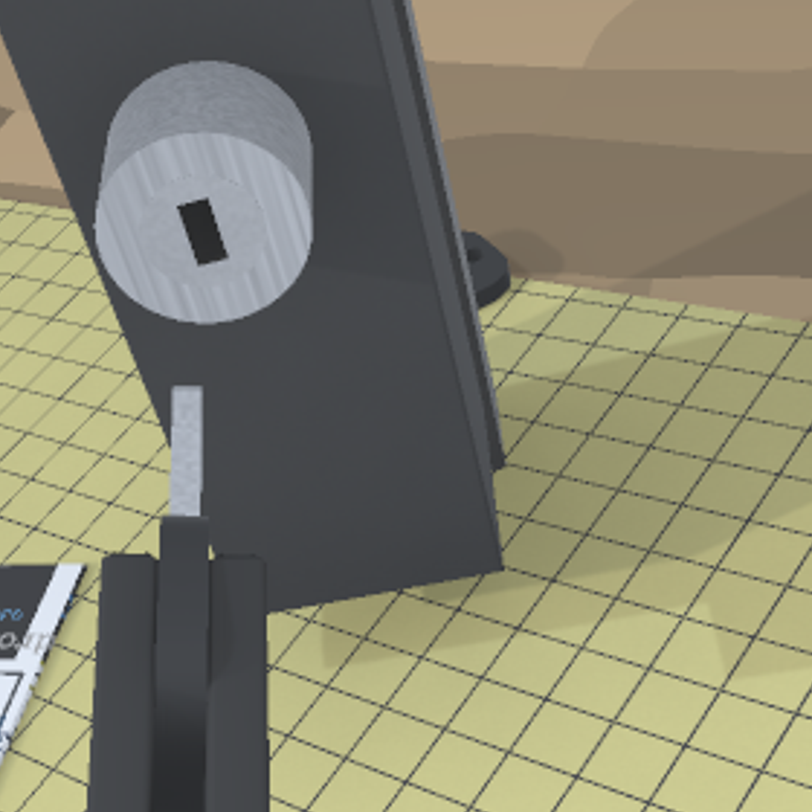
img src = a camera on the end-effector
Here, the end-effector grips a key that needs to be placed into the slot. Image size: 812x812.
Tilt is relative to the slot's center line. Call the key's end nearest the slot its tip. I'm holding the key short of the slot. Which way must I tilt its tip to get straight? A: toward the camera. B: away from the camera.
B
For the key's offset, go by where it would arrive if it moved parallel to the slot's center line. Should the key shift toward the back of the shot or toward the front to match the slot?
Toward the back
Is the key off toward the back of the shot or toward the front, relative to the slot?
Toward the front
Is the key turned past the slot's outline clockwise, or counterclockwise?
clockwise
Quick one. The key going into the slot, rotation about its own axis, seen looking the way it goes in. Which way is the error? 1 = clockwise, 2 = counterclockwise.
1
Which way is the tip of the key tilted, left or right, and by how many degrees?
Left, 2 degrees
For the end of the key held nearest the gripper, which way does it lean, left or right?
right
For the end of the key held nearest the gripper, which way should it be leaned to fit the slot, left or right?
left
